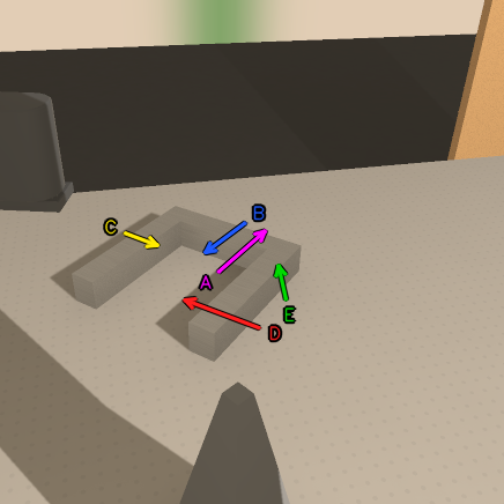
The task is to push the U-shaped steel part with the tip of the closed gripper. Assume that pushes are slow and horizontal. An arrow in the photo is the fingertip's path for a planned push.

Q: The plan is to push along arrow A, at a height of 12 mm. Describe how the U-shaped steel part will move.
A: It slides, and turns counterclockwise by about 15° (seen from above).
